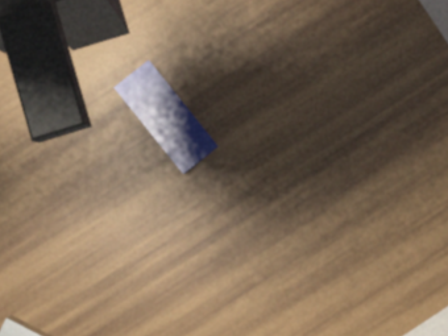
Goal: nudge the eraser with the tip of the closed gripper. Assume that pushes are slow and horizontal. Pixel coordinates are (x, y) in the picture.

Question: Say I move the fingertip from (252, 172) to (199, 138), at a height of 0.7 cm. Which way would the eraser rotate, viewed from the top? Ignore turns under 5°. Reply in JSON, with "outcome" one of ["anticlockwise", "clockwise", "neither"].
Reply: {"outcome": "neither"}

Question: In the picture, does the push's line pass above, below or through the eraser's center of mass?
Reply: Through it

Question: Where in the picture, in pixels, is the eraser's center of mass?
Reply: (166, 117)
